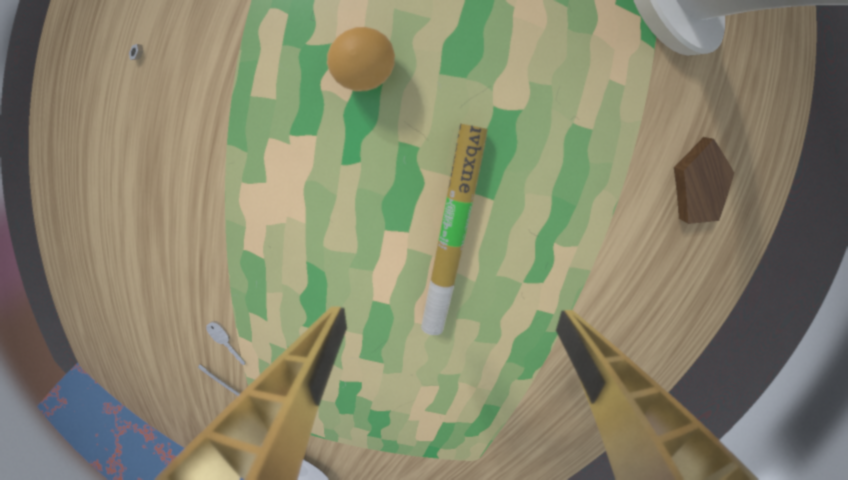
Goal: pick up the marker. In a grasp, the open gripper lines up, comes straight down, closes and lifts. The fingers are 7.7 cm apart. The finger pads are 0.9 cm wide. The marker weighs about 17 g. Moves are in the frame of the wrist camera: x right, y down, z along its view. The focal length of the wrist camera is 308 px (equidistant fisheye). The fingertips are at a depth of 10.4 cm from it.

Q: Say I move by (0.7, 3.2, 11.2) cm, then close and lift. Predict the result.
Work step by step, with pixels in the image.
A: Open fingertips: (395, 322) and (500, 324)
Their height above the table: 0.7 cm
Way in: clear.
The fingers overlap it by 0.9 cm from their tips.
Width at the pads: 1.6 cm
Once gripped, the pads press on it head-on.
Weight: about 17 g
Center of mass: (451, 239), 6.7 cm horizontally from the middle of where it's gripped
The pads can hold that.
Answer: It's held firmly, and lifts cleanly.

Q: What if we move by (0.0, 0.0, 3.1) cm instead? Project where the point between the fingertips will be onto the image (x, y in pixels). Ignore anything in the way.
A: (448, 303)

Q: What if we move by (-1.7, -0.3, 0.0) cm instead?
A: (404, 313)
